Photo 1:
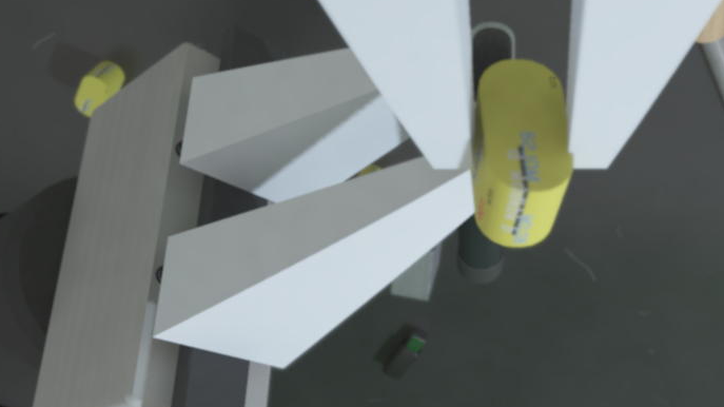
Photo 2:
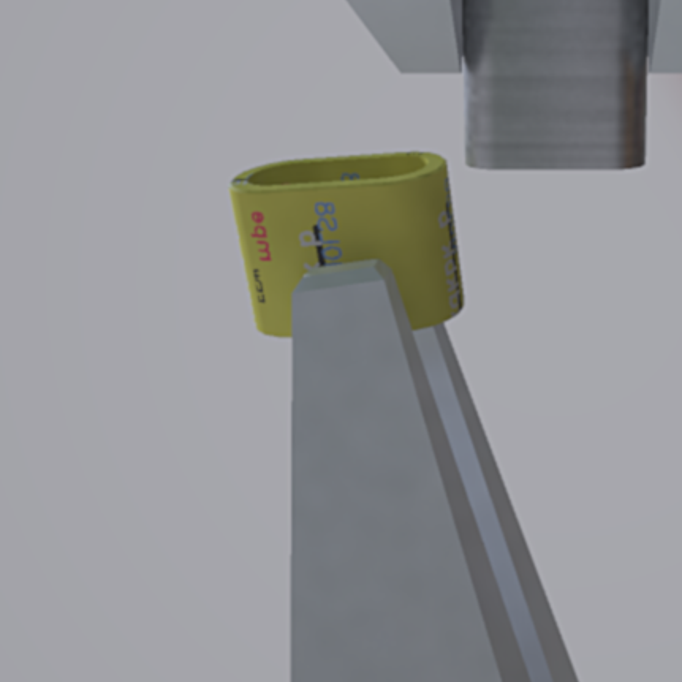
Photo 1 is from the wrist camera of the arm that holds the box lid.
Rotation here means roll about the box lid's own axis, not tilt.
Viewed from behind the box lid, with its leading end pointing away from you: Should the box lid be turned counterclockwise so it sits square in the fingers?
no
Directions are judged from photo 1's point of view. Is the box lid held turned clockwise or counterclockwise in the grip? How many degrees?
counterclockwise, 6 deg
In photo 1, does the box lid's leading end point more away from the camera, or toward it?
away
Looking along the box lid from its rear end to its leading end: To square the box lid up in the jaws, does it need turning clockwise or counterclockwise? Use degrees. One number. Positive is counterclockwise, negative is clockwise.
-6
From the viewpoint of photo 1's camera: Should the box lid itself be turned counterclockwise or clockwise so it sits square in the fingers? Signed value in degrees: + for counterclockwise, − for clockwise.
-6
